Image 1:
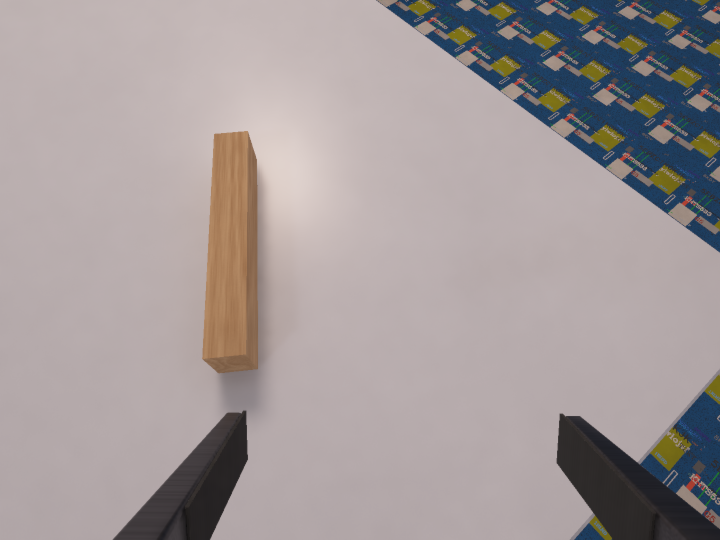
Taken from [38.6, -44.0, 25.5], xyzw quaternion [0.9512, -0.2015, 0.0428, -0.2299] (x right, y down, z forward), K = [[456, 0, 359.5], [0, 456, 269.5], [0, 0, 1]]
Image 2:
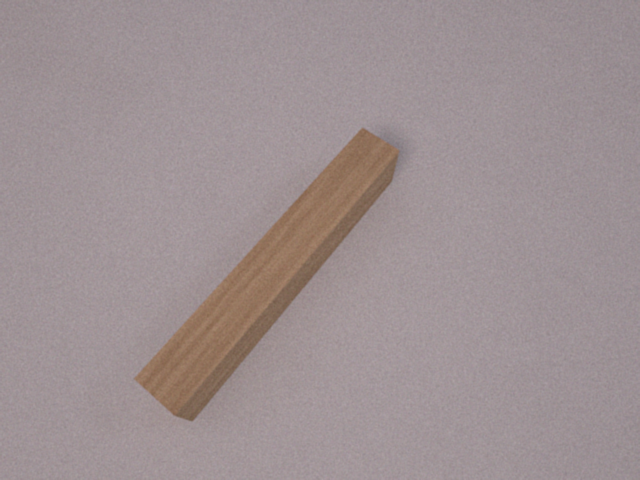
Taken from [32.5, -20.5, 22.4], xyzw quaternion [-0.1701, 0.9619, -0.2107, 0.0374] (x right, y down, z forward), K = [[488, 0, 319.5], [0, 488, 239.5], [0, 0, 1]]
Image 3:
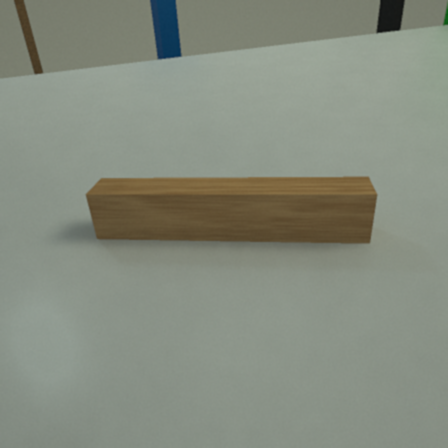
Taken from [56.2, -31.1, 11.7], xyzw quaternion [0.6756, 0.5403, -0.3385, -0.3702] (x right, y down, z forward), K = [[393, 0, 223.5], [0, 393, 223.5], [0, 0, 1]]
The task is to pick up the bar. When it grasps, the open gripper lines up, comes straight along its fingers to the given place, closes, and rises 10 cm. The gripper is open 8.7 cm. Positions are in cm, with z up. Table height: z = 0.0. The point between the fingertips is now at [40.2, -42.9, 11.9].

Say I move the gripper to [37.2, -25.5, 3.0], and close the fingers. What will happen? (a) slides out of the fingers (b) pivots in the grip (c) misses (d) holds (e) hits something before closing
d
